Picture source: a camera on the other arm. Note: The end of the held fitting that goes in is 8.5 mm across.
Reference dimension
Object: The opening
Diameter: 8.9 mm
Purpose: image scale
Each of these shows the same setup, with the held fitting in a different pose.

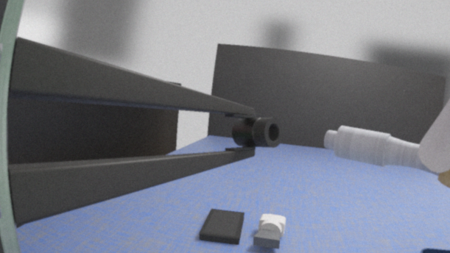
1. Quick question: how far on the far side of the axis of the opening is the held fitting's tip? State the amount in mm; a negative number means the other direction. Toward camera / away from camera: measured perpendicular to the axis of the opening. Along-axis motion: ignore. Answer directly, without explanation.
2.4
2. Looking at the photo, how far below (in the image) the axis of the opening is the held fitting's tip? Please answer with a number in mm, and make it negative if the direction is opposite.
3.1
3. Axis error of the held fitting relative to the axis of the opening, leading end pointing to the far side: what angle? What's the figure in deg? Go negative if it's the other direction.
-4
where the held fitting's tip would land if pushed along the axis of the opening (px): (276, 138)

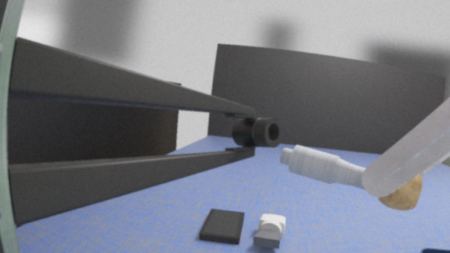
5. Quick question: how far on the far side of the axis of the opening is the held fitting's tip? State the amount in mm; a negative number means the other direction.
4.9
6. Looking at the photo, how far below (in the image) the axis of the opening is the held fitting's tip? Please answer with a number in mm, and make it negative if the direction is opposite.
11.8
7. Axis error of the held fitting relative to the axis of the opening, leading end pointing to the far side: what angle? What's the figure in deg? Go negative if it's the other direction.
-15
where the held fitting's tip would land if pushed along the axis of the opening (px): (279, 155)

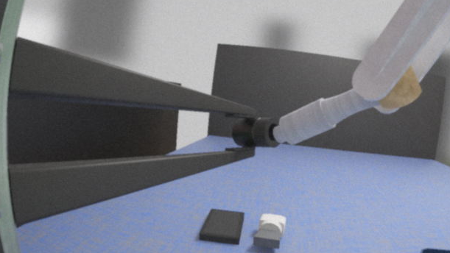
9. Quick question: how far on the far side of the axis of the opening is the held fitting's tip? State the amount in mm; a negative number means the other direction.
-2.4
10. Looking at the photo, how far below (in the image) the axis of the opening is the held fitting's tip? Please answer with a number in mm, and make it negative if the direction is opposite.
1.4
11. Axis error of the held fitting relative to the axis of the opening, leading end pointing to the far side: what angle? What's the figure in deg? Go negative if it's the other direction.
-5
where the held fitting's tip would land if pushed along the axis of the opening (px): (271, 135)

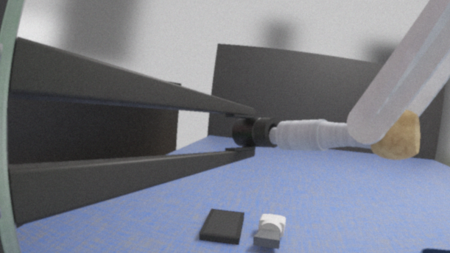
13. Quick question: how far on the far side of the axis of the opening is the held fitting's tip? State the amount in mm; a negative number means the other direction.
-0.3
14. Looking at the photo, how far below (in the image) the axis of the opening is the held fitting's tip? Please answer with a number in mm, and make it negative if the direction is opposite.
1.7
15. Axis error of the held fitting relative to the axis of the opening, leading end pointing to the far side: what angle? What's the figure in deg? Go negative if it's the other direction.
0
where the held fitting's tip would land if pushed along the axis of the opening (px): (273, 135)

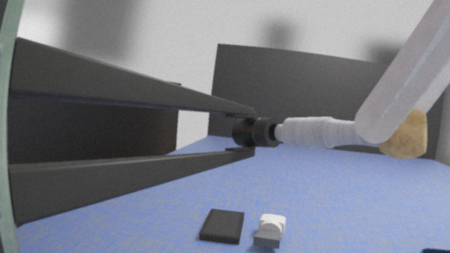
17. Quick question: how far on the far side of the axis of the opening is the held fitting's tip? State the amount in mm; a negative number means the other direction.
0.0
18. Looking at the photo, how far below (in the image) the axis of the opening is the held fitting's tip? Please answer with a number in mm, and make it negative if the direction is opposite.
0.0
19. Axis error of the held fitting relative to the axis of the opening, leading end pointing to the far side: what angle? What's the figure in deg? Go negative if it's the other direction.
0
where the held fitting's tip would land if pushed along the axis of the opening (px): (274, 132)

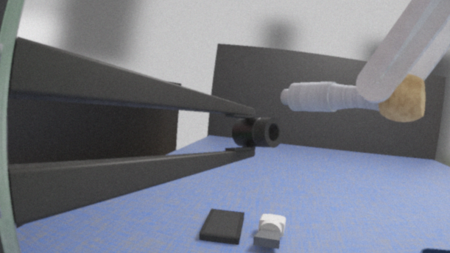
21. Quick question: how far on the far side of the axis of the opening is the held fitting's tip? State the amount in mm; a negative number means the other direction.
8.3
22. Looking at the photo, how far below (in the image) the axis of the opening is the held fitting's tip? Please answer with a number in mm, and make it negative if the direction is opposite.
-18.2
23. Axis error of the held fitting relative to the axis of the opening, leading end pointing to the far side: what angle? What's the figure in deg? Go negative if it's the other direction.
1
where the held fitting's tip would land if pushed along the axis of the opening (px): (281, 97)

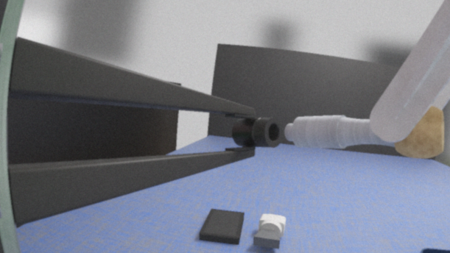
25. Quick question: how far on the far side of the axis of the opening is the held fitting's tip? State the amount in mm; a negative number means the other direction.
-2.1
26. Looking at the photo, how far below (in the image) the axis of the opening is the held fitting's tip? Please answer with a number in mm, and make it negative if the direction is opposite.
-0.1
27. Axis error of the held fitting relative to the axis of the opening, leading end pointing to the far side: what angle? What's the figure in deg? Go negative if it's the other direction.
1
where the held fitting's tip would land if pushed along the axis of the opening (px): (271, 132)

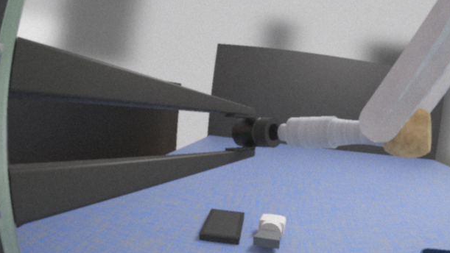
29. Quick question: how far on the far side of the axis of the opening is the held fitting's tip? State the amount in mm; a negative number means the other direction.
0.0
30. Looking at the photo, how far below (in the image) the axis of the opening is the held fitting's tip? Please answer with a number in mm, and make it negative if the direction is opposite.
0.0
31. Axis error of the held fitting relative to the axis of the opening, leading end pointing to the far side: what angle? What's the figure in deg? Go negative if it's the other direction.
0
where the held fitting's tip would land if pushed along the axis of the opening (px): (274, 132)
